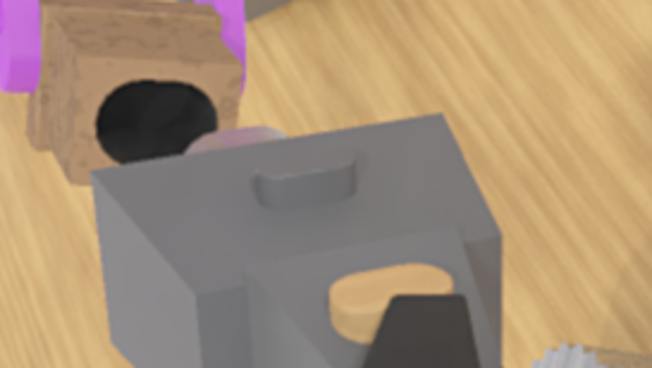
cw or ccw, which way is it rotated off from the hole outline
ccw
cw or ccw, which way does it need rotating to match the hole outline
cw
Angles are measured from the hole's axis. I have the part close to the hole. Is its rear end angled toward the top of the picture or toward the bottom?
Bottom
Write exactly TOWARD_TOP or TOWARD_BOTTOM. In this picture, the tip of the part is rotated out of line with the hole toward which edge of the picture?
TOWARD_TOP
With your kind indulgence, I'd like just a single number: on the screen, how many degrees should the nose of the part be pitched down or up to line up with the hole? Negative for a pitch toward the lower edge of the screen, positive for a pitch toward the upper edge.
-4°
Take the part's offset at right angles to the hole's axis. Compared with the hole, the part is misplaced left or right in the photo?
Right
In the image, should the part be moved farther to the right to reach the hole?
No
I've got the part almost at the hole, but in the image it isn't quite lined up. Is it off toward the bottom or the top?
top
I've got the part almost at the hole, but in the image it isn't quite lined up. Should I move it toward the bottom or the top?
bottom
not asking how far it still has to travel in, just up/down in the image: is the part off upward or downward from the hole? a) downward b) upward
b
